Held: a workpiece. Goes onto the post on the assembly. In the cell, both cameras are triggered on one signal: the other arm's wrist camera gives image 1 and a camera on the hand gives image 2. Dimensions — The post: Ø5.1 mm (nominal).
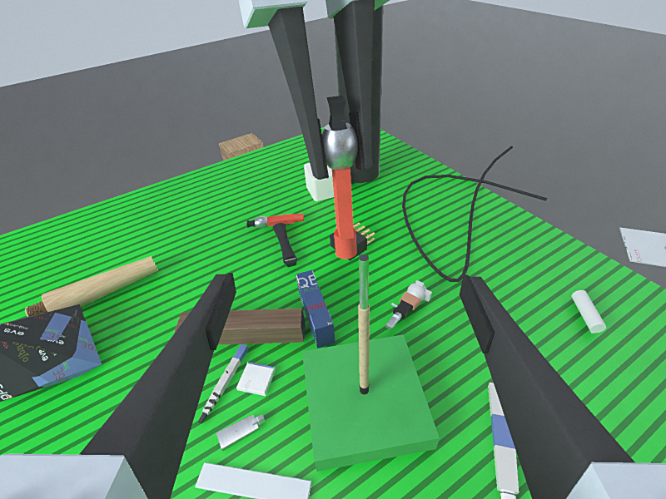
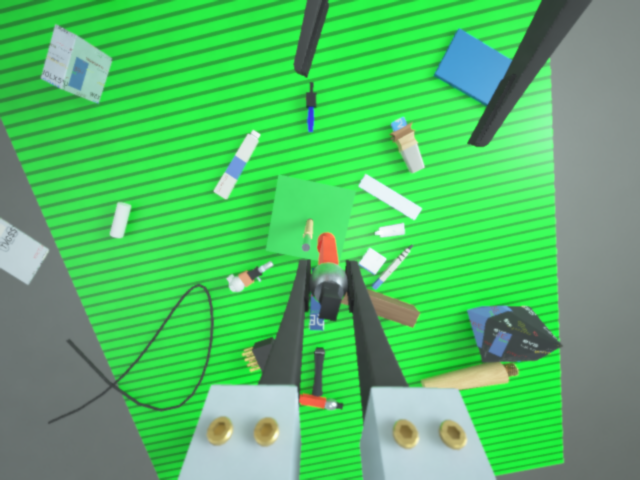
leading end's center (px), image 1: (346, 253)
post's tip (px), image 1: (363, 257)
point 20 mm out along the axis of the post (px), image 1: (363, 226)
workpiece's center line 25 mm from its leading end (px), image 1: (343, 205)
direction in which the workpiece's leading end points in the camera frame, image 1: [0.07, 0.81, 0.59]
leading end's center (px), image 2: (326, 240)
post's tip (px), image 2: (305, 247)
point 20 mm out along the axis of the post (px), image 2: (304, 255)
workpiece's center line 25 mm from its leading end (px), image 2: (327, 257)
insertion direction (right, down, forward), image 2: [-0.01, -0.21, 0.98]
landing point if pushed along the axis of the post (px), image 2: (325, 236)
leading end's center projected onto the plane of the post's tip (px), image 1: (347, 273)
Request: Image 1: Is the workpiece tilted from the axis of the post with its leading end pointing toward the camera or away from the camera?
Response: toward
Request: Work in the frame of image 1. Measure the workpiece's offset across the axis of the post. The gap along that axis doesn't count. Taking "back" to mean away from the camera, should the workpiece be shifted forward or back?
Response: back
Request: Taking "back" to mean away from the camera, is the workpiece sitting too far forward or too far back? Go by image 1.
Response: too far forward
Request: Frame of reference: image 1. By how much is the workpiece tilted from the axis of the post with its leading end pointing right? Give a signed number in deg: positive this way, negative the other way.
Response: +1.2
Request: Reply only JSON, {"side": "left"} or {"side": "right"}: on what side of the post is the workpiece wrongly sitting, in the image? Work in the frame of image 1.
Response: {"side": "left"}
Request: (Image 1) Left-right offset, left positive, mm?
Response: 8.4 mm
